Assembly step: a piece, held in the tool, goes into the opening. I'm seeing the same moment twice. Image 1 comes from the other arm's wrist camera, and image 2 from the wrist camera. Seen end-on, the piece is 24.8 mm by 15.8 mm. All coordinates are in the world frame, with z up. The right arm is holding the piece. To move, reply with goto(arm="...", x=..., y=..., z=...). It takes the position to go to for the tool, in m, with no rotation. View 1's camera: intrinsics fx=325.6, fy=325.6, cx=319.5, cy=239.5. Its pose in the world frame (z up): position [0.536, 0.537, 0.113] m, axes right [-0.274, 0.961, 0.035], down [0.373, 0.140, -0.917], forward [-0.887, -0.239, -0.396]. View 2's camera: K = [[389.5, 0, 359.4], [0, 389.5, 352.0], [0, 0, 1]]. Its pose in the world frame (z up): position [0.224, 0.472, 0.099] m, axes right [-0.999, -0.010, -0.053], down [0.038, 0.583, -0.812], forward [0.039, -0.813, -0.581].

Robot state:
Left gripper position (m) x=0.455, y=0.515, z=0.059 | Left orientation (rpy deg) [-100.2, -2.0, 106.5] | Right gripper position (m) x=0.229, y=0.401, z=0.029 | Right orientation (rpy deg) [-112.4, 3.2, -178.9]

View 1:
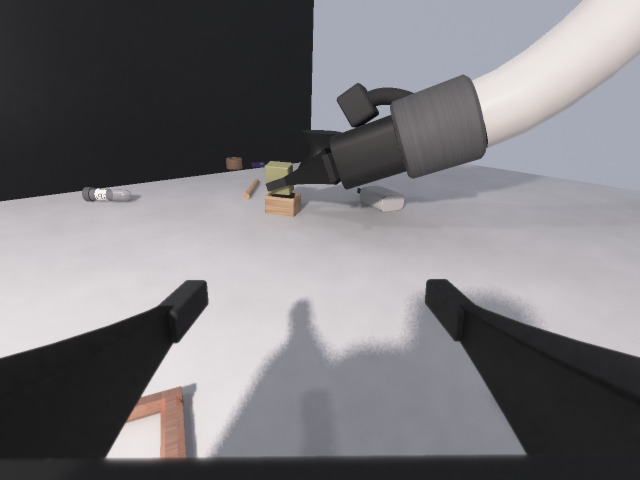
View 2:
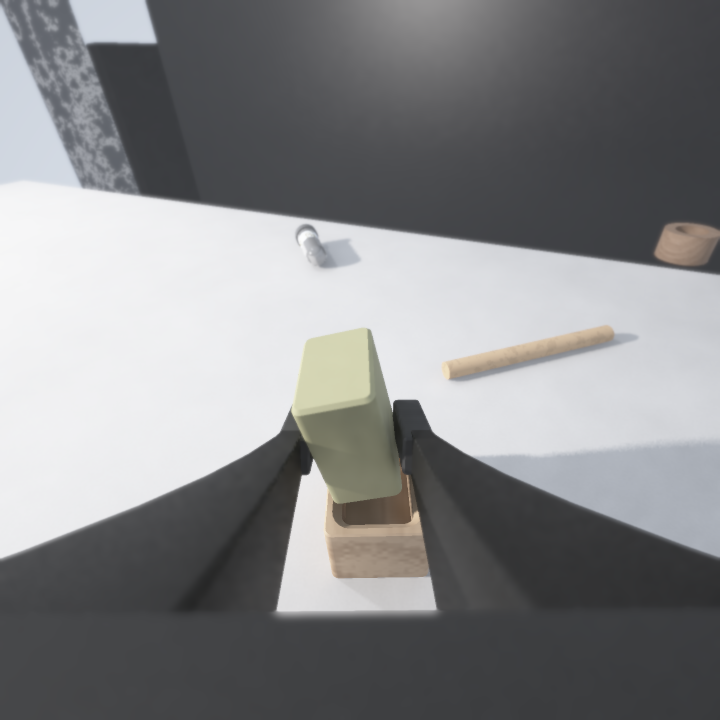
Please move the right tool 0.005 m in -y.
goto(arm="right", x=0.229, y=0.396, z=0.029)
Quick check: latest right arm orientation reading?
[-112.4, 3.2, -178.9]
